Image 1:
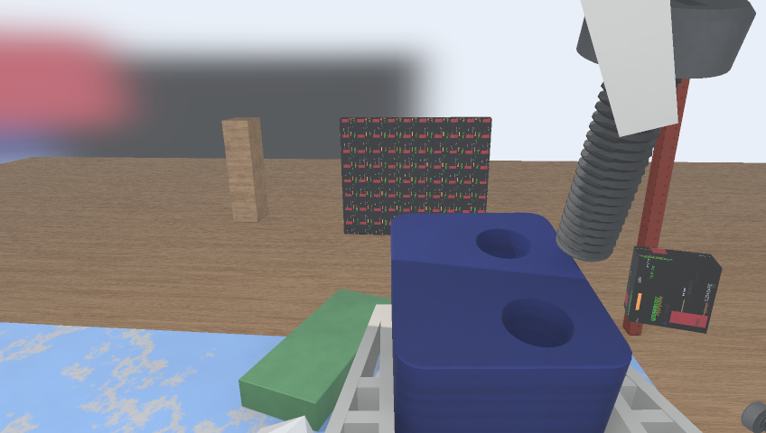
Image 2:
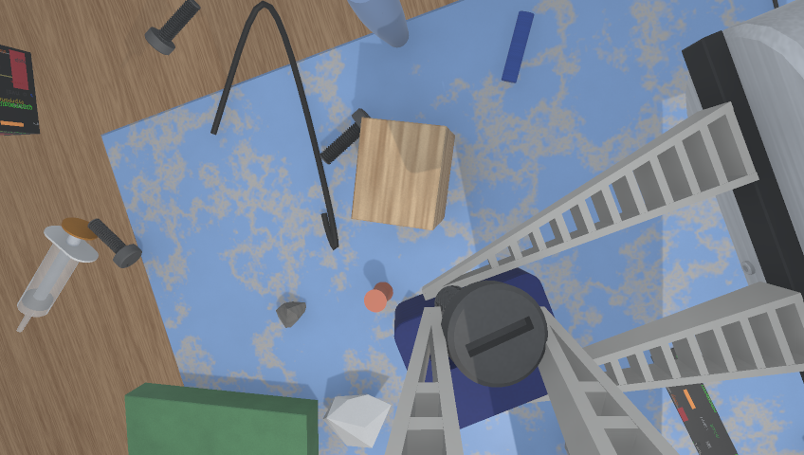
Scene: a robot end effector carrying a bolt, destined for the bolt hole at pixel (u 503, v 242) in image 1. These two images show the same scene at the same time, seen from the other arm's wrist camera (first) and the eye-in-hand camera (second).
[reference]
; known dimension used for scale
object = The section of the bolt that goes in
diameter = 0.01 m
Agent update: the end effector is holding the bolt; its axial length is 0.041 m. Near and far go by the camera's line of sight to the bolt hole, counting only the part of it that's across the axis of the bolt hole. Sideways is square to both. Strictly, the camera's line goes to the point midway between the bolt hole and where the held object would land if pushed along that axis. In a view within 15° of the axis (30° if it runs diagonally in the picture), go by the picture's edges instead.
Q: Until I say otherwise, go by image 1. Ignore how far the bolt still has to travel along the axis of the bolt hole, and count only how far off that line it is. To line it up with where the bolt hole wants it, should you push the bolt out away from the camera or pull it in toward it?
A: Push out
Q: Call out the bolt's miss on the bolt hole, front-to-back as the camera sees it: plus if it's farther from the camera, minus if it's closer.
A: -0.6 mm
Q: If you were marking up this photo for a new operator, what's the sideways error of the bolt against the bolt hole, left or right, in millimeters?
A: Right, 14.0 mm
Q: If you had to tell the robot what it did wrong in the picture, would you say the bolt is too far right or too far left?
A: I'd say it's too far right.
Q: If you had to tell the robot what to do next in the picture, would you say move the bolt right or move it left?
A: I'd say move it left.
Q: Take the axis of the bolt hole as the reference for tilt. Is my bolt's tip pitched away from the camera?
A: Yes.
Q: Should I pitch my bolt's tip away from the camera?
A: No.
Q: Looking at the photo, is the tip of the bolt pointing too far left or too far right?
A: It's pointing too far left.
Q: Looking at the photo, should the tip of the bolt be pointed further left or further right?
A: It should be pointed further right.
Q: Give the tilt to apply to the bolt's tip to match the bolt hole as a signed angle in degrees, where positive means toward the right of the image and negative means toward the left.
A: +3°
